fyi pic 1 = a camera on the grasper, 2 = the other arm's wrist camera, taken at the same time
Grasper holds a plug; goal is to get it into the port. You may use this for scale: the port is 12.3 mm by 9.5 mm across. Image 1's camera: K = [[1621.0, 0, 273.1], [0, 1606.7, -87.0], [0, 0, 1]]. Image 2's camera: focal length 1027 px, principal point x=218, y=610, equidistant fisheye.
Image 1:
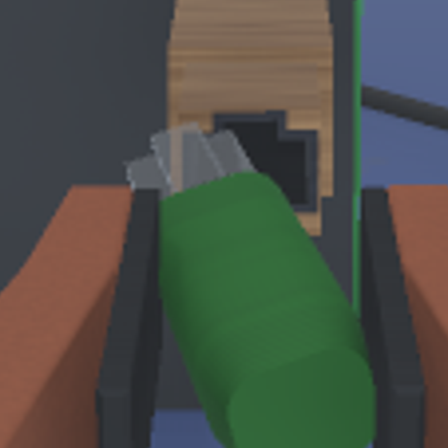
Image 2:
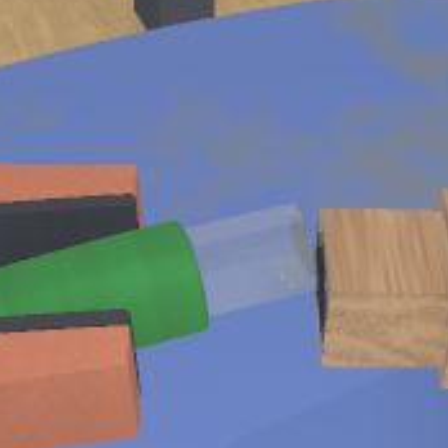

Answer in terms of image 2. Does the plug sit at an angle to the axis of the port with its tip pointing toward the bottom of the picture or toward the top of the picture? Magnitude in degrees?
up, 13°
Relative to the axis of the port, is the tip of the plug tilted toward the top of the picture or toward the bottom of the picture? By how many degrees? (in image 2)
up, 13°
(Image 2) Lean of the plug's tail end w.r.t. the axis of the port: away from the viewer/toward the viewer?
toward
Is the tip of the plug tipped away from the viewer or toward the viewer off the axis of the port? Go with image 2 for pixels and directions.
away
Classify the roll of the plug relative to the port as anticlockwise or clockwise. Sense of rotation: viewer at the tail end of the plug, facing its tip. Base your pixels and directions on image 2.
anticlockwise
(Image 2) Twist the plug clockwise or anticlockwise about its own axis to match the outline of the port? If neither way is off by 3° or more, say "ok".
clockwise
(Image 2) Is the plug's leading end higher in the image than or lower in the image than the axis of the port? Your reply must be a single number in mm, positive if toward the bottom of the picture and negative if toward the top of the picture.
-5.4
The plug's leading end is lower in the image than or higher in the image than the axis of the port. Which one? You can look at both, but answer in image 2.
higher
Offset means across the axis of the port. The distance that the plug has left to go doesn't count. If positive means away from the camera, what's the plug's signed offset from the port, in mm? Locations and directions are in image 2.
+4.3 mm
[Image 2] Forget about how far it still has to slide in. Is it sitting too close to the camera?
No
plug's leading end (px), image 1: x=185, y=172
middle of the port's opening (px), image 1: x=250, y=172
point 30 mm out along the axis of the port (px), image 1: x=248, y=296
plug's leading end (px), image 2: x=303, y=246
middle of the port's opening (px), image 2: x=320, y=287
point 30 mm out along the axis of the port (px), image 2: x=87, y=292
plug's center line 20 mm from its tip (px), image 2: x=156, y=283
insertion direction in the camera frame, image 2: [1.00, -0.02, 0.00]
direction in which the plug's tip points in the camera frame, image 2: [0.96, -0.27, 0.05]
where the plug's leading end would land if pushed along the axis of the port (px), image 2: x=316, y=246
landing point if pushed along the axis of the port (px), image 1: x=185, y=166
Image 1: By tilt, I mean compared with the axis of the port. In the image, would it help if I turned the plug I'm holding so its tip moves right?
Yes
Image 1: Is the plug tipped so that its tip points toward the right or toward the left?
Its tip points toward the left.
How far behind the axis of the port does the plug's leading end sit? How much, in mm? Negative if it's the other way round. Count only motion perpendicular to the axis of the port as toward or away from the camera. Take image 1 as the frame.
-0.3
